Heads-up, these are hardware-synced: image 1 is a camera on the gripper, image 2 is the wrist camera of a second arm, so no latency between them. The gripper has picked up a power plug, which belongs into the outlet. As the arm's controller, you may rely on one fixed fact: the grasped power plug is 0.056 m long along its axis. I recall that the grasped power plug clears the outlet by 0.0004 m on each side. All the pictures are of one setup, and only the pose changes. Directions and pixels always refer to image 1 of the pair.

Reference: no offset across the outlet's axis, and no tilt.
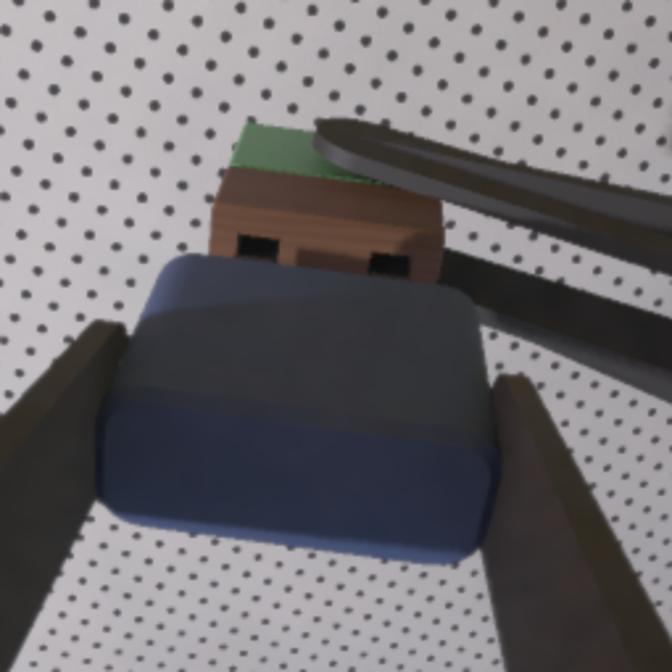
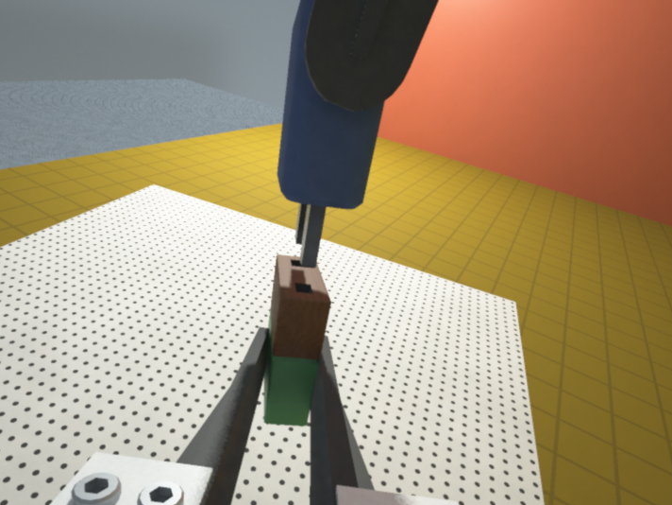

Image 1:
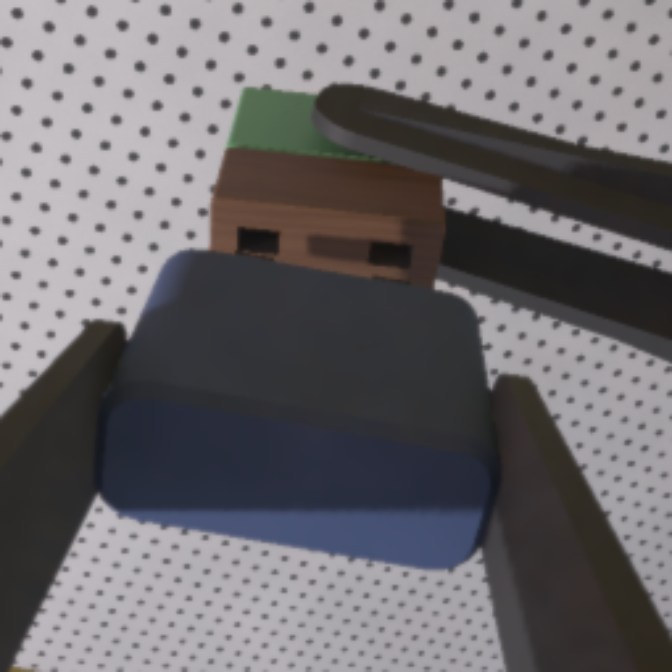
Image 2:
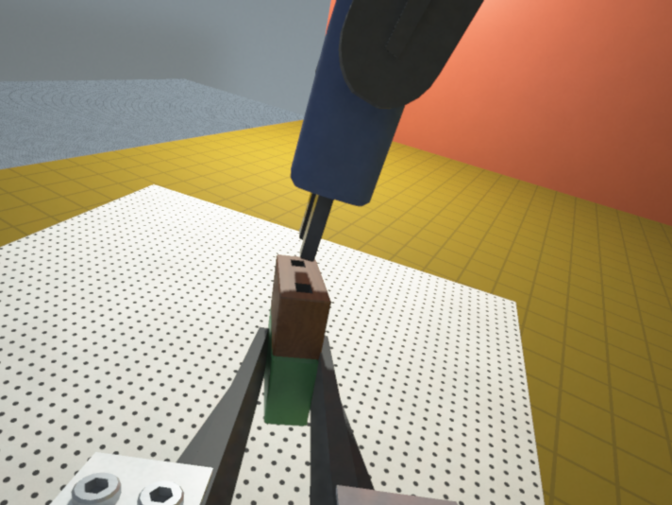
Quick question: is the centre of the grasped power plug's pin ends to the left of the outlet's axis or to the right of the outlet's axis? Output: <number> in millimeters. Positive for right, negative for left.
0
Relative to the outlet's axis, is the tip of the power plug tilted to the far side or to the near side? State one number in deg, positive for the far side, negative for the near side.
8.5
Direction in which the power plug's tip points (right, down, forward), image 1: [0.07, -0.49, 0.87]

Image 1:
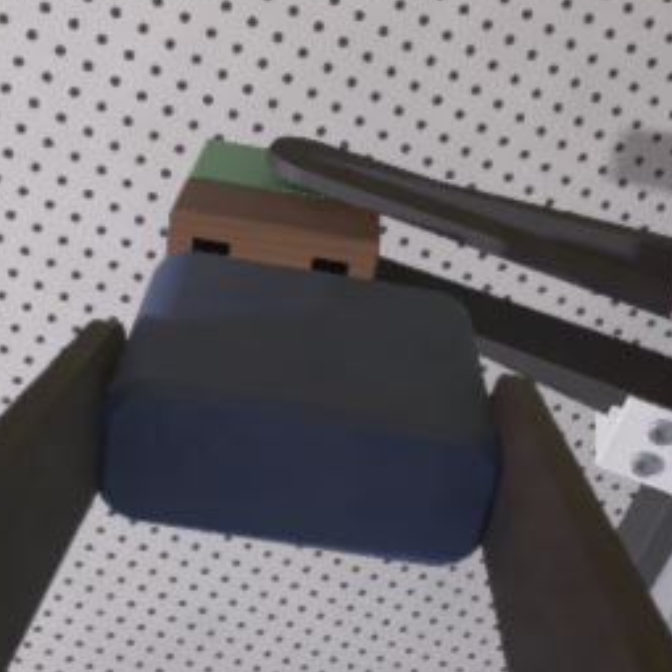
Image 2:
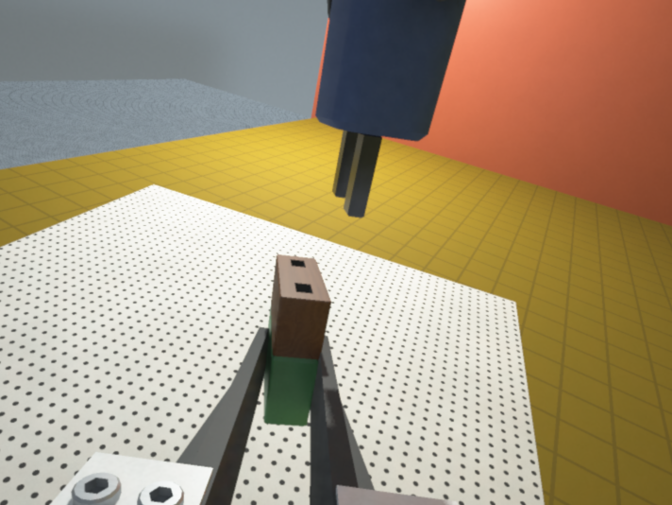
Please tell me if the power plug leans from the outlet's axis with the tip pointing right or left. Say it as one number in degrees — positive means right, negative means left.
-2.2
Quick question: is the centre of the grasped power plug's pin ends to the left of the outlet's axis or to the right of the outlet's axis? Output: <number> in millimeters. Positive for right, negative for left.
7
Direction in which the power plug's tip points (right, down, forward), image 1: [0.03, -0.48, 0.88]
